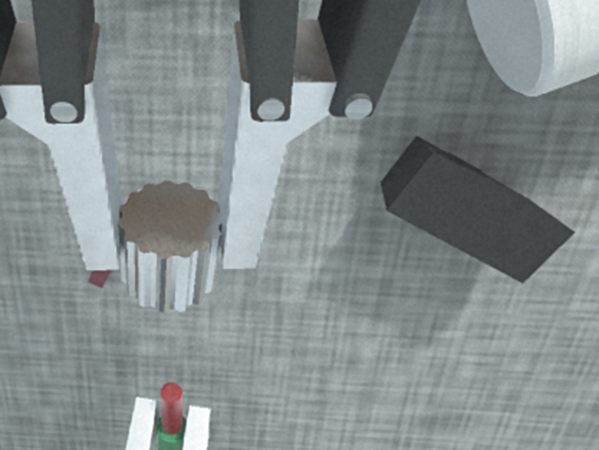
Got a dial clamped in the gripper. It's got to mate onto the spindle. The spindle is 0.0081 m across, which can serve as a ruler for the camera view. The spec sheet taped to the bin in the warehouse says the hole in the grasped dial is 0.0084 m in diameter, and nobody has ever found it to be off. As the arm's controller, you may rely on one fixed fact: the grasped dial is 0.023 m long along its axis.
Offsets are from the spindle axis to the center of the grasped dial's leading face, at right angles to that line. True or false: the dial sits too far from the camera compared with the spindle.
True

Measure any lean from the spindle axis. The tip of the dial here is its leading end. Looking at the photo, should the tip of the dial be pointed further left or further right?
It should be pointed further right.
